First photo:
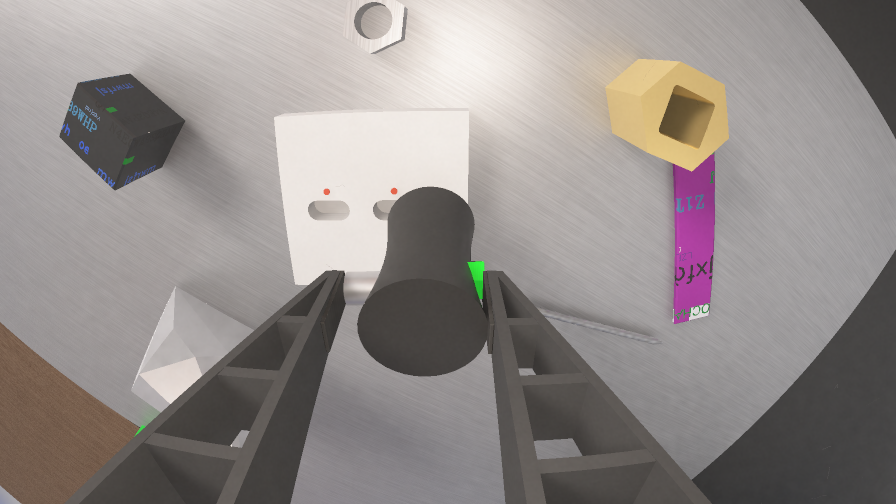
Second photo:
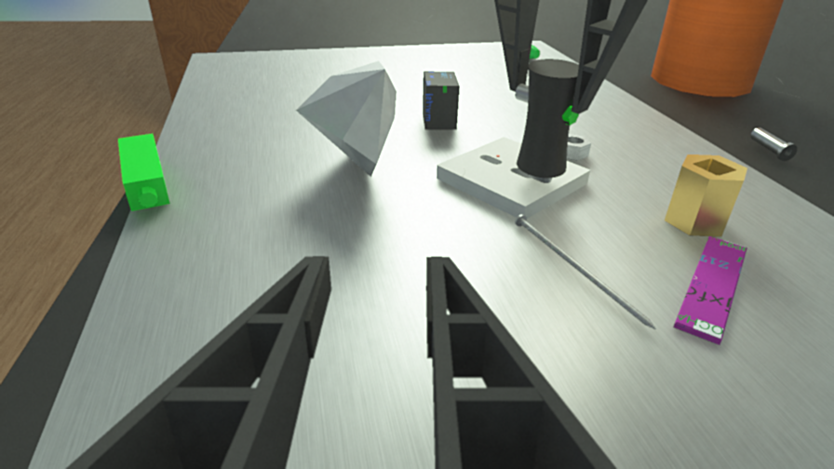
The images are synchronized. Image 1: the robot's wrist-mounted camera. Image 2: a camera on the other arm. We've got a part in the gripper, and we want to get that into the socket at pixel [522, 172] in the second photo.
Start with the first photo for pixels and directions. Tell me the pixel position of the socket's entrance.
(395, 210)
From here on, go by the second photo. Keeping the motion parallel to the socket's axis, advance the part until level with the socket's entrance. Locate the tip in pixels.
(538, 181)
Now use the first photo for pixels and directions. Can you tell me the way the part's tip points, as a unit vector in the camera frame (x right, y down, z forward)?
[0.00, -0.46, 0.89]
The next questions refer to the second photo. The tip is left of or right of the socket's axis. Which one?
Right
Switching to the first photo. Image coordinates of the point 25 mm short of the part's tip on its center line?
(428, 256)
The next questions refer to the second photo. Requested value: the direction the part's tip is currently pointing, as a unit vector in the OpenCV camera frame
[0.00, 0.81, 0.59]
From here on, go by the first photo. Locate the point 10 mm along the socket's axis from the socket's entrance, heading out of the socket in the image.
(390, 222)
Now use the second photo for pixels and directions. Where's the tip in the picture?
(539, 177)
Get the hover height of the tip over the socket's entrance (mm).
1.8
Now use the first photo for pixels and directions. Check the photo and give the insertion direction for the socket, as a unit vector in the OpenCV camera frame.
[0.03, -0.41, 0.91]
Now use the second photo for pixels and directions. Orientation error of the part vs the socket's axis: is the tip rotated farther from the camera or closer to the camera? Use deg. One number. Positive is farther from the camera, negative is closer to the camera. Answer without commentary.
3
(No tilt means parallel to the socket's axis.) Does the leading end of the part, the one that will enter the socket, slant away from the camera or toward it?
away
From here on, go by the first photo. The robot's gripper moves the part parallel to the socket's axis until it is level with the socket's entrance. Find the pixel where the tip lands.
(432, 214)
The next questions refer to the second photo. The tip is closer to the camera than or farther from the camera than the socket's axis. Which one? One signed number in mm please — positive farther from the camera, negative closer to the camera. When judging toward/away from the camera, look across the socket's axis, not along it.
-6.8
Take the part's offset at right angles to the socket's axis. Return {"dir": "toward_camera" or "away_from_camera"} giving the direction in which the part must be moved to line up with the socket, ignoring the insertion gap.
{"dir": "away_from_camera"}
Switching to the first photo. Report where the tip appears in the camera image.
(431, 216)
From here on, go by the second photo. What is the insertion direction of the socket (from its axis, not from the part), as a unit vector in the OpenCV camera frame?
[-0.02, 0.84, 0.55]
